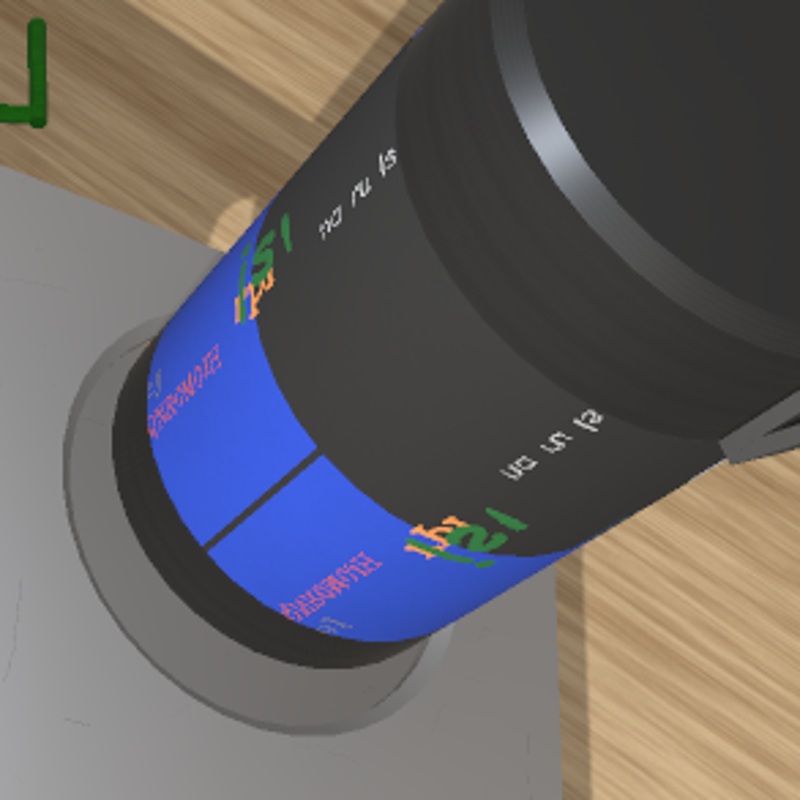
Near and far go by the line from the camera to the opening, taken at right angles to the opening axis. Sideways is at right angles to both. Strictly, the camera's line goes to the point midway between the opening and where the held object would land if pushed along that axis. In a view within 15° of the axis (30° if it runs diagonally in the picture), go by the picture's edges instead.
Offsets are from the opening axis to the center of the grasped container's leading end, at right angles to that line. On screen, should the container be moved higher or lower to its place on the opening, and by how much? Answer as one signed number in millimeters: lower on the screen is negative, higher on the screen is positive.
-2 mm
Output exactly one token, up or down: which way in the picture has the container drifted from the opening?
up
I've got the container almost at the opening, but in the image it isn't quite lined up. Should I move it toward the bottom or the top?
bottom
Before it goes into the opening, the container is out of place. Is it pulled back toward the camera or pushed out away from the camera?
Pushed out
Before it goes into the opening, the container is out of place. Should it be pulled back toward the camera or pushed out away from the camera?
Pulled back
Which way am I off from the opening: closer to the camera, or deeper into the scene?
Deeper into the scene.
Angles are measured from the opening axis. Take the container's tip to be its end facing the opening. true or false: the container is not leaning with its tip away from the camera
false
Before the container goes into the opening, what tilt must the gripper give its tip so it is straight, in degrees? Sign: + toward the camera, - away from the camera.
+2.5°
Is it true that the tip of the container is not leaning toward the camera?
Yes
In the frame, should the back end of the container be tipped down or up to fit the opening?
down
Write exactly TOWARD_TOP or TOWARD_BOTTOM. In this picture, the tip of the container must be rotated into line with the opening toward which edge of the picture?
TOWARD_TOP
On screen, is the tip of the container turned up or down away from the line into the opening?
down
